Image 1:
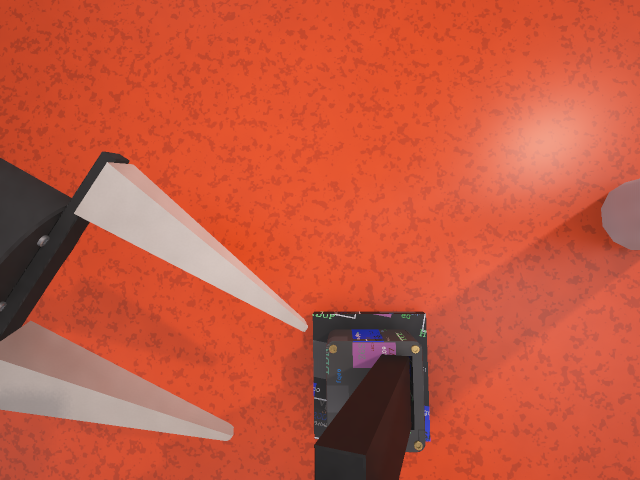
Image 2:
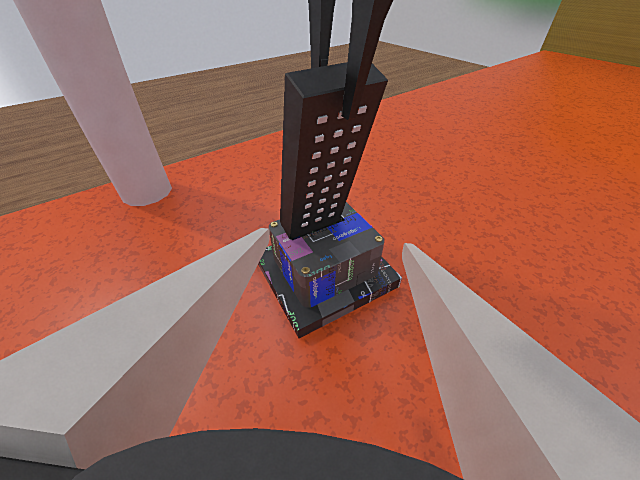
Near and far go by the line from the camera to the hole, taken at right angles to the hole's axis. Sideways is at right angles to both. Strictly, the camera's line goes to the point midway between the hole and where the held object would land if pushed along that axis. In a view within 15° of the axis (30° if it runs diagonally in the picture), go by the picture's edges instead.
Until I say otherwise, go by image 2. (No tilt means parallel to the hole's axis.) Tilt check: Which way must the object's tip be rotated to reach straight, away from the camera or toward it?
The tip must be rotated 16° toward the camera.

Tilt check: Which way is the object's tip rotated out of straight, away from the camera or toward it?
The tip is rotated 16° away from the camera.

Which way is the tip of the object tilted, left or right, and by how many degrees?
Left, 8 degrees

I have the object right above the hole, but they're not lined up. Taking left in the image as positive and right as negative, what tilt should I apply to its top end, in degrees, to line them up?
8°

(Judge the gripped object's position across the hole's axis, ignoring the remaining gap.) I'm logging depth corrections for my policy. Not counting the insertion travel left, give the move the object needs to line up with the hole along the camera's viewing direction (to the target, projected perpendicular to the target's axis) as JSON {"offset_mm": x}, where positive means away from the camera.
{"offset_mm": 2.4}

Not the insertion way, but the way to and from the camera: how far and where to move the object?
2.4 mm farther from the camera

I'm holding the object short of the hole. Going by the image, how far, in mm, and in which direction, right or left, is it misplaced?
2.6 mm, left

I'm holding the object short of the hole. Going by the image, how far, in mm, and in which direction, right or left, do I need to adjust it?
2.6 mm, right

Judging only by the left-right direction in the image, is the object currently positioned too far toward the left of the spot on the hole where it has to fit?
Yes
